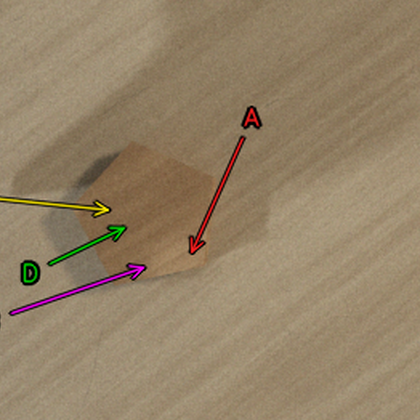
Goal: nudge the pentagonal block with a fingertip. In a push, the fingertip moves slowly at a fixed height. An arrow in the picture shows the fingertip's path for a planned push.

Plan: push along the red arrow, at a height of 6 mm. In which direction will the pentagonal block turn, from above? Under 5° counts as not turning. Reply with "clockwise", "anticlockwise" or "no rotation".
clockwise
